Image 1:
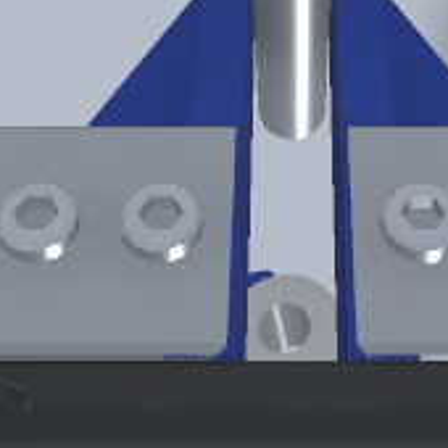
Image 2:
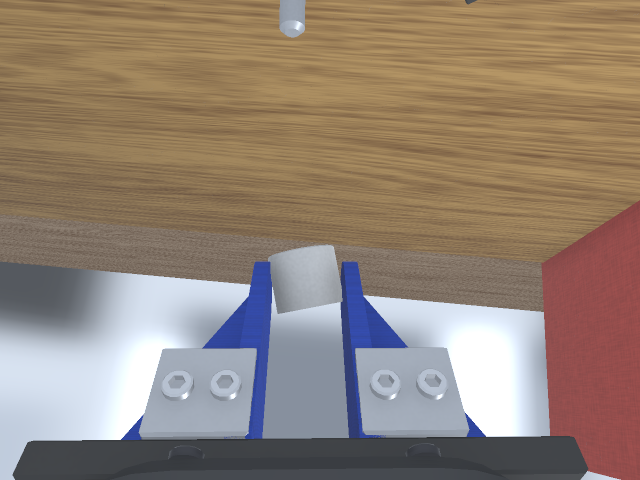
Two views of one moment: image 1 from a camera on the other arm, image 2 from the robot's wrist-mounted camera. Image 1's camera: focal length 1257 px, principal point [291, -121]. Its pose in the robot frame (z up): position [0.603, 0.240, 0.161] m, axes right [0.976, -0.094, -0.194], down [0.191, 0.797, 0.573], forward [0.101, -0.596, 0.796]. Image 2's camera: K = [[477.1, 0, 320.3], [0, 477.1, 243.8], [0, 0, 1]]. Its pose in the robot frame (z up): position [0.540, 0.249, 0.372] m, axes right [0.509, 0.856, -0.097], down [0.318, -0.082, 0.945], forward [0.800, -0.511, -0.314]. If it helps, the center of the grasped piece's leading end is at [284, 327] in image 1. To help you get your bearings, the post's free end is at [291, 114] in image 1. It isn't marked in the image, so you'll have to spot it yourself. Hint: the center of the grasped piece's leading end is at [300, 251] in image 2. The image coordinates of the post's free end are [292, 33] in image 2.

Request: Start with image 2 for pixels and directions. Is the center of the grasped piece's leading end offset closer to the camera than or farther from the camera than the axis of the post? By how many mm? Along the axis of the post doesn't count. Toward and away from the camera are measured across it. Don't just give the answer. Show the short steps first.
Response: Image 2: leading end at [300, 251], post at [292, 33]
Image 1: leading end at [284, 327], post at [291, 114]
Let g be the gap along the axis, d the offset away from image 2's camera, and s the offset to the right in image 2
s ≈ 2.5 mm
In image 2 it looks 49.1 mm out along the axis: 0.84 g + 0.54 d - 0.01 s = 49.1
In image 1 it looks -1.1 mm across the axis (right is positive): 0.88 d + 0.48 s = -1.1
Solving: g = 60.2 mm, d = -2.6 mm
Final answer: 2.6 mm closer

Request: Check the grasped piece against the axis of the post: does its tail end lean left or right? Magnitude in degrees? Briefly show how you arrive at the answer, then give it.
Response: Leading end at [300, 251]
10 mm back along its center line: [308, 292]
If it were straight, that would be at [300, 292]
The difference has a component of 7.7 px right
At about 4.13 px/mm, that's 7.7 / 4.13 = 1.9 mm
Its tail end leans asin(1.9 / 10) = 11° that way, so its leading end points left
Final answer: 11 degrees right
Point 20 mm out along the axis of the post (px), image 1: [291, 191]
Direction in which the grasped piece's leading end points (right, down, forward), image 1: [-0.10, -0.71, -0.69]
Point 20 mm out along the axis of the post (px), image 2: [291, 103]
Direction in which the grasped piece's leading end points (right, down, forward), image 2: [-0.19, -0.97, 0.12]
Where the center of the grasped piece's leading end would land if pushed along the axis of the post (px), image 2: [301, 27]
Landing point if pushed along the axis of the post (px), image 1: [281, 145]

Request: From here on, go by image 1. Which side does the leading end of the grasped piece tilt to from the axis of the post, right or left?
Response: Left

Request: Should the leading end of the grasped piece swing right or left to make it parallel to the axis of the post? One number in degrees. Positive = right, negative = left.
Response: 6

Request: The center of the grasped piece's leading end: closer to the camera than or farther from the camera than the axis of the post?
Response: Closer

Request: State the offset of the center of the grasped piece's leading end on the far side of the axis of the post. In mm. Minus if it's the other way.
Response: -3.5
